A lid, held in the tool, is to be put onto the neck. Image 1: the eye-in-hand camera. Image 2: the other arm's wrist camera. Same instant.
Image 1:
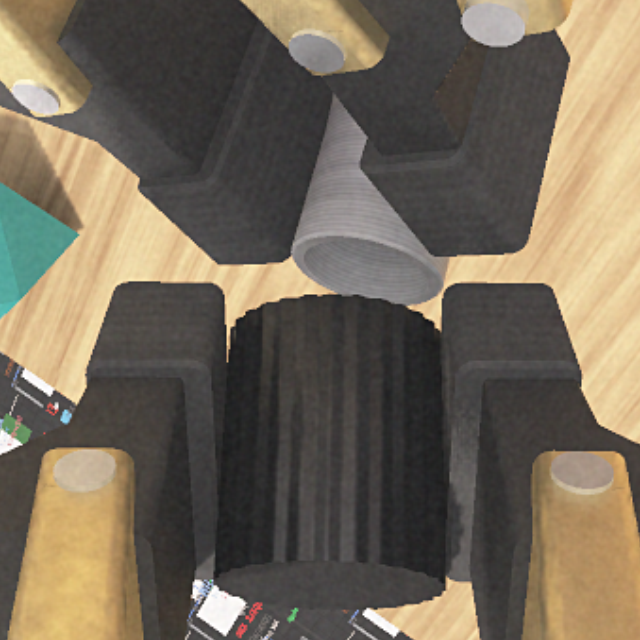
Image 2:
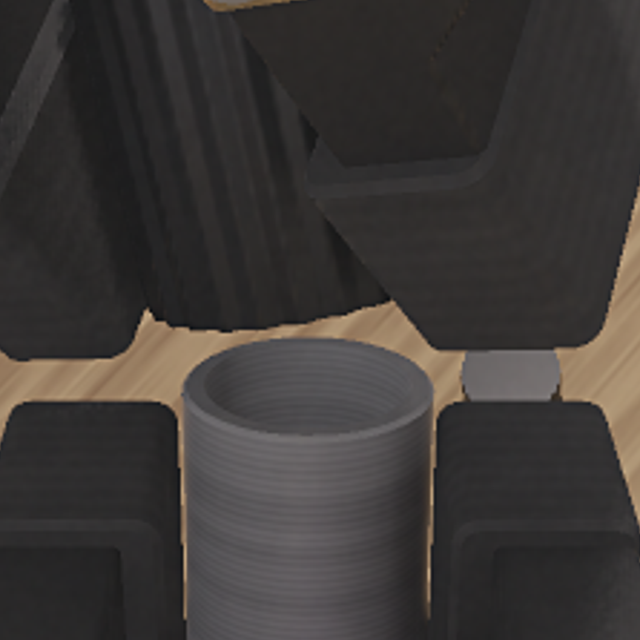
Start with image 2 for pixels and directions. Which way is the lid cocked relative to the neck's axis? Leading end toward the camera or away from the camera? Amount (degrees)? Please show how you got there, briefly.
If it were straight, the lid would be seen about 70° from end-on
It's seen about 74° from end-on
Its back end leans 74 - 70 = 4° away from the camera, so its leading end points toward the camera
So: Toward, 4°
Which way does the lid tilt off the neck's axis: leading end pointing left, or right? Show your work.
Leading end at (315, 269)
10 mm back along its center line: (282, 115)
If it were straight, that would be at (316, 114)
The difference has a component of 34.4 px left
At about 16.39 px/mm, that's 34.4 / 16.39 = 2.1 mm
Its back end leans asin(2.1 / 10) = 12° that way, so its leading end points right
So: Right
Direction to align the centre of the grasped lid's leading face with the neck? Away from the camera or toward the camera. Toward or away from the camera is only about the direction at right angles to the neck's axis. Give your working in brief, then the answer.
Image 2: leading end at (315, 269), neck at (307, 383)
Image 1: leading end at (335, 339), neck at (366, 272)
Let g be the gap along the axis, d the offset away from image 2's camera, and s the offset to the right in image 2
s ≈ 0.5 mm
In image 2 it looks 7.2 mm out along the axis: 0.91 g + 0.41 d = 7.2
In image 1 it looks -1.3 mm across the axis (right is positive): 0.58 d - 0.81 s = -1.3
Solving: g = 8.6 mm, d = -1.5 mm
So: Away
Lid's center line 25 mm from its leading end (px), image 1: (329, 584)
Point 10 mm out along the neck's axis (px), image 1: (343, 358)
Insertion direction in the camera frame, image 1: [0.24, -0.89, 0.39]
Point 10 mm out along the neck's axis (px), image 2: (308, 239)
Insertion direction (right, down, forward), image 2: [0.00, 0.91, 0.41]
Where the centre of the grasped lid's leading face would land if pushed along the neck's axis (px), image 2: (315, 393)
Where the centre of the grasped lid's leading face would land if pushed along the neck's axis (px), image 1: (354, 265)
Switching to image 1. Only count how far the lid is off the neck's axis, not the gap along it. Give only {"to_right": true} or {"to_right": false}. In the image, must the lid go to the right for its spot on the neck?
{"to_right": true}
